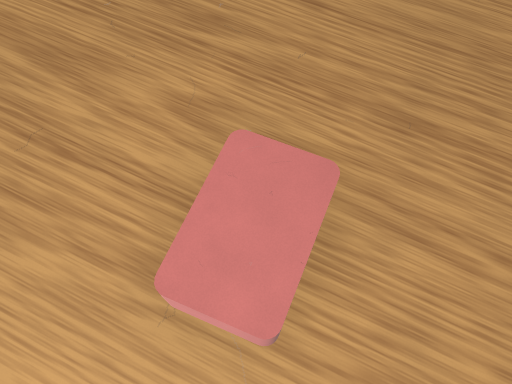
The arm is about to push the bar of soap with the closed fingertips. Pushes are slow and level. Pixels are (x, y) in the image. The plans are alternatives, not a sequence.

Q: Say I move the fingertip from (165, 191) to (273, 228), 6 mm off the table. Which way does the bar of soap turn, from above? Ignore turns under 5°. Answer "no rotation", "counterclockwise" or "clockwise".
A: clockwise

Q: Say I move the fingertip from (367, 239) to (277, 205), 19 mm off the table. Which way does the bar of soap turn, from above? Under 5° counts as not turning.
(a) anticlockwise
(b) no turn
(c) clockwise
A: a

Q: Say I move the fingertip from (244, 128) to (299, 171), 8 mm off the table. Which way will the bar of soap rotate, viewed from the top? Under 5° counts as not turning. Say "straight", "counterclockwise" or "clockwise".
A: clockwise

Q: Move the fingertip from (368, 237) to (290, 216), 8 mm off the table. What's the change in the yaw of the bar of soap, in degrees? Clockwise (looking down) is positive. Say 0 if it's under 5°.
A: -23

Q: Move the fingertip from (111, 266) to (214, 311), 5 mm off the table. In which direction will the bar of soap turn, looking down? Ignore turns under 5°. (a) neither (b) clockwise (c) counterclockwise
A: c

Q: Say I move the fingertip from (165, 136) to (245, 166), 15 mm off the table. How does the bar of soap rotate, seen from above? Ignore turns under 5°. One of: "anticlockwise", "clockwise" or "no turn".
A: clockwise
